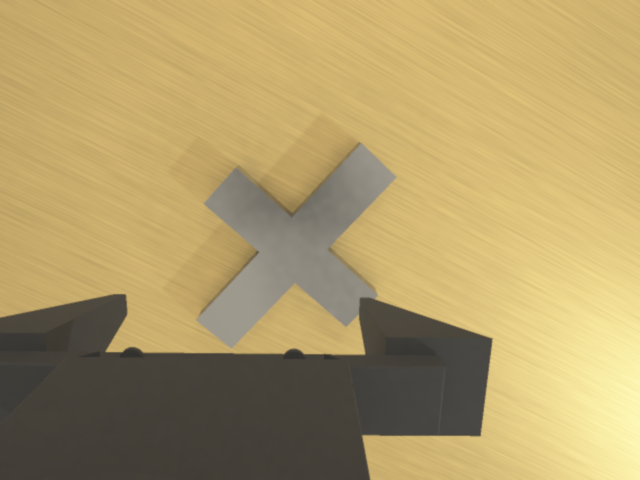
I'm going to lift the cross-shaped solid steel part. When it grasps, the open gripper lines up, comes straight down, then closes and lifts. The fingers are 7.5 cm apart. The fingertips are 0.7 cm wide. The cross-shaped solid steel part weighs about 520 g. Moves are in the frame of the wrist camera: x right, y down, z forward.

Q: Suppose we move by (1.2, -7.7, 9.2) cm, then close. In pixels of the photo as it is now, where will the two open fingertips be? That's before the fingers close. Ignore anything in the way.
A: (222, 130) and (368, 134)

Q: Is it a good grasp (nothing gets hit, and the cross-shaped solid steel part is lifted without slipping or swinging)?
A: No
